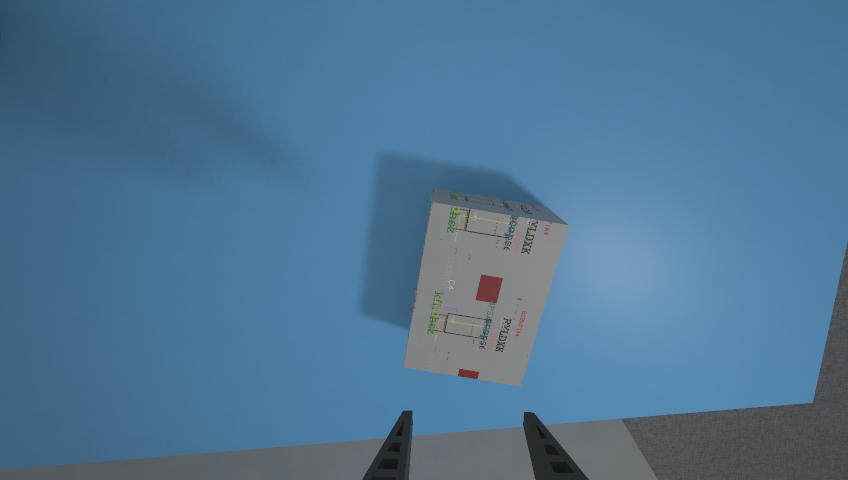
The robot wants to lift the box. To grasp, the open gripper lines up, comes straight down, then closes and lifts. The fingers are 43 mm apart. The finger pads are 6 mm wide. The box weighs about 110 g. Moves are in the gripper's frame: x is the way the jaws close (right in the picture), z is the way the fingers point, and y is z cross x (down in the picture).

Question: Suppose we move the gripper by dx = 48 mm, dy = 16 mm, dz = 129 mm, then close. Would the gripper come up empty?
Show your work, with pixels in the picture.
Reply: Open fingertips: [490, 300] and [550, 300]
Their height above the table: 14 mm
Way in: a finger hits the box at [492, 319].
Answer: Yes.
